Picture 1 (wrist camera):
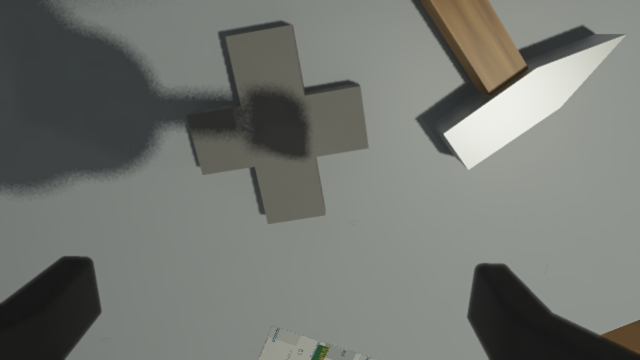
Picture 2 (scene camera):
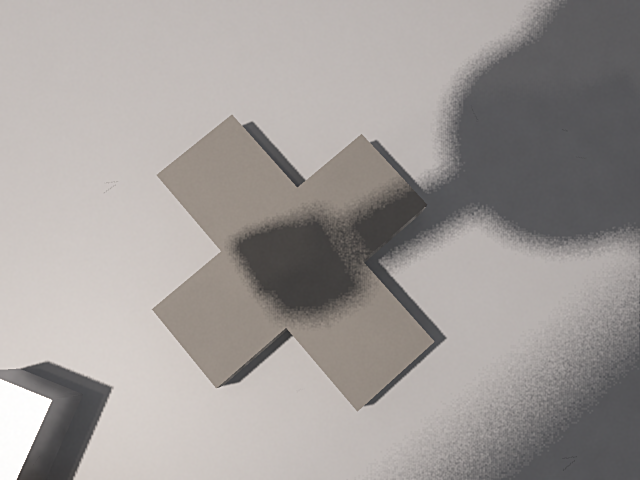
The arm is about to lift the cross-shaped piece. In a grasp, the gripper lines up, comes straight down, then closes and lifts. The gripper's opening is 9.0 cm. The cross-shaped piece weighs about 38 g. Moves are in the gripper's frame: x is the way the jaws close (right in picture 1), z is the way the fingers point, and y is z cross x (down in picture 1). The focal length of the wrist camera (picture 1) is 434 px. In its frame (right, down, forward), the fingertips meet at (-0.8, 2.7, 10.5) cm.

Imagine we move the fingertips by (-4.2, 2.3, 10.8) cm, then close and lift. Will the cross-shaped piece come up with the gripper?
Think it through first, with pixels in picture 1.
Open fingertips: (123, 202) and (306, 205)
Their height above the table: 0.6 cm
Way in: a finger hits the cross-shaped piece at (310, 193).
Answer: No.

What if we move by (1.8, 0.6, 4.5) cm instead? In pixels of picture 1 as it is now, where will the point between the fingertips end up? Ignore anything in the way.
(348, 231)

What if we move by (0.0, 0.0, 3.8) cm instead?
(293, 223)

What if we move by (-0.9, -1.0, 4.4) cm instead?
(268, 188)
